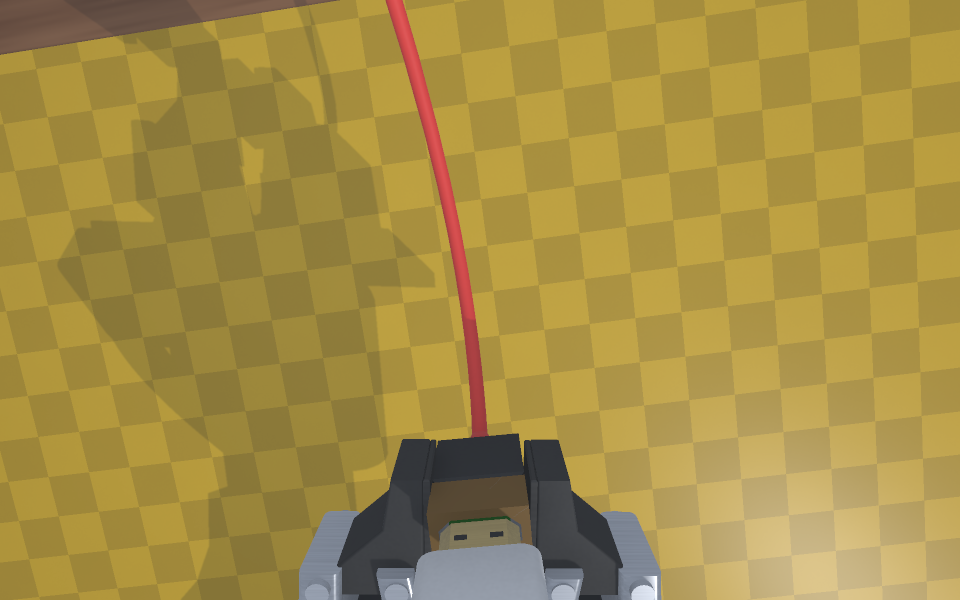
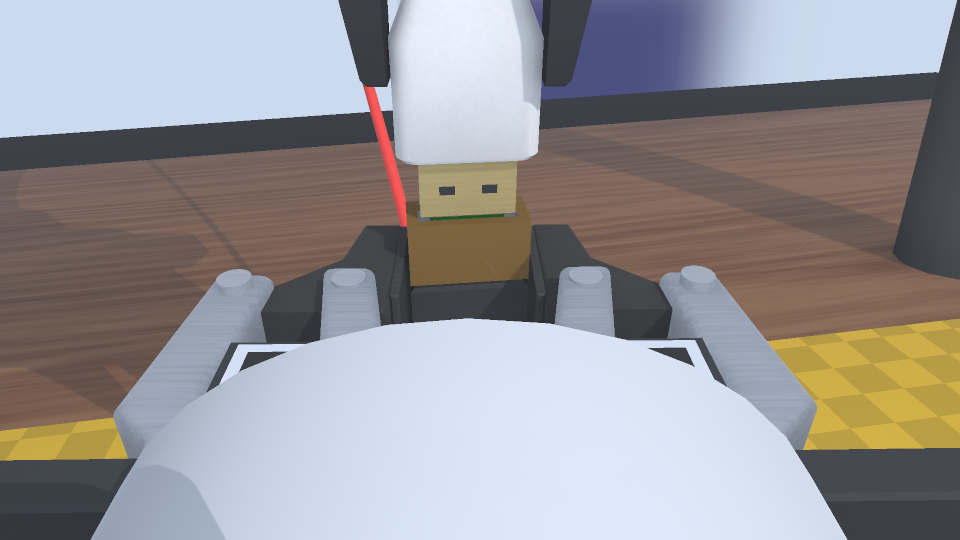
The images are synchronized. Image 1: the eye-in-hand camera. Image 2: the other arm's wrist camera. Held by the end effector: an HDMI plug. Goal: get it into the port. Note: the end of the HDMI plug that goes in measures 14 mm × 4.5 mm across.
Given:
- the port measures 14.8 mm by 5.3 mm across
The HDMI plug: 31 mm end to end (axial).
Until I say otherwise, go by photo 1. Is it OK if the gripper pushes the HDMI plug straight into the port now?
Yes. It's lined up and straight, so slide it straight in.
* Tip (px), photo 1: [479, 531]
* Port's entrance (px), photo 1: [480, 531]
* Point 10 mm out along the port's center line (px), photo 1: [480, 571]
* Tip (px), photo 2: [466, 209]
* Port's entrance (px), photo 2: [466, 210]
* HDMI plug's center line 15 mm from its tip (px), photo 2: [466, 112]
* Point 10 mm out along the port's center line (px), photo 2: [466, 147]
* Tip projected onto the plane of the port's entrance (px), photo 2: [466, 210]
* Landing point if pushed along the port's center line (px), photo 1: [479, 530]
